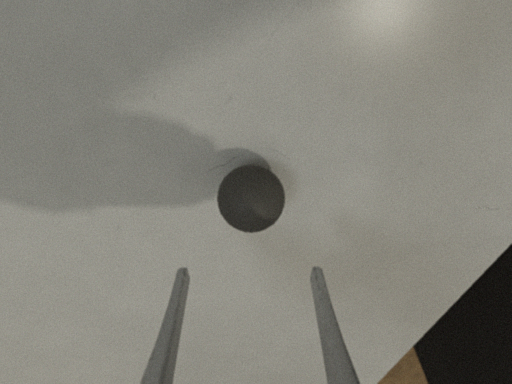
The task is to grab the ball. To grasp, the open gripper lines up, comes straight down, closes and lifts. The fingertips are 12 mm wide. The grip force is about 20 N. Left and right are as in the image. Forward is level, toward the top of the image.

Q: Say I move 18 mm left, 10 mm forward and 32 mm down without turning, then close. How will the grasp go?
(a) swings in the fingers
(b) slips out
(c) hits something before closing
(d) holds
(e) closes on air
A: c

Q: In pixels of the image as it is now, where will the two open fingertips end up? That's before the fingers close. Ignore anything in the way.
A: [159, 206] and [267, 206]
